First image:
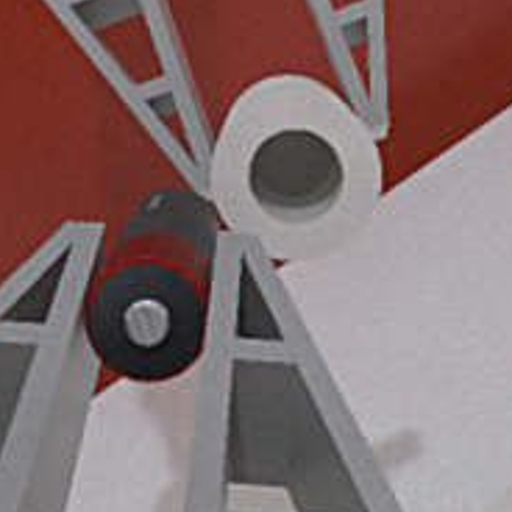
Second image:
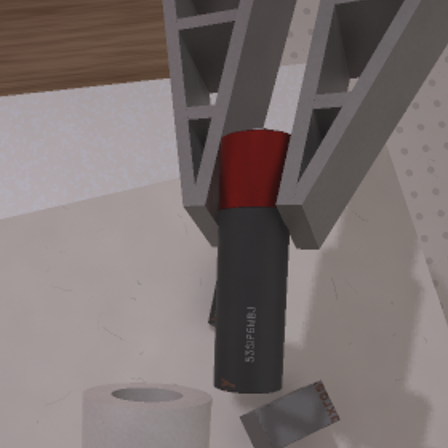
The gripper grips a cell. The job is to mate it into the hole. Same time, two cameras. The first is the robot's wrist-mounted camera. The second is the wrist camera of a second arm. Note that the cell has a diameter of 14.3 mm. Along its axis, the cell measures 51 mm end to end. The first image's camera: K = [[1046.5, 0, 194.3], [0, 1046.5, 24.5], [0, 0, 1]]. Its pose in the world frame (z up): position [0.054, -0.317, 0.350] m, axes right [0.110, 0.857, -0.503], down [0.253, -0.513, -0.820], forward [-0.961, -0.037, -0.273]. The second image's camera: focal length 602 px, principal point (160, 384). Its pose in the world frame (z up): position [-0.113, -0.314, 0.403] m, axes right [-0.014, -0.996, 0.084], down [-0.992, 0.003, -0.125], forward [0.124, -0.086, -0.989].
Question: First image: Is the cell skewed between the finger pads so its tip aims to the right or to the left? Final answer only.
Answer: left

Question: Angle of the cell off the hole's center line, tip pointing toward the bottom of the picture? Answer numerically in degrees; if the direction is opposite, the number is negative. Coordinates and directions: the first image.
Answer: 0

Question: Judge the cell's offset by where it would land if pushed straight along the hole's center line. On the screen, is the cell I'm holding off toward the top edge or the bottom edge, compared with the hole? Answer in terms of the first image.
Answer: bottom
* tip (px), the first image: (175, 231)
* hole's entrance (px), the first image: (295, 176)
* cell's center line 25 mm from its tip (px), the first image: (163, 268)
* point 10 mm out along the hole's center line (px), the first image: (297, 185)
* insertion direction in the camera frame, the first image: [0.07, 0.00, 1.00]
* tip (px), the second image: (247, 388)
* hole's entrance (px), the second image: (147, 394)
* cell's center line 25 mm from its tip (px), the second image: (252, 267)
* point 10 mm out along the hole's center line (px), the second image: (148, 347)
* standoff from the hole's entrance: 2.2 mm
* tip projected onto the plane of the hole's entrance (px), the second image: (246, 398)
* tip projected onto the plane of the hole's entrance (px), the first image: (176, 228)
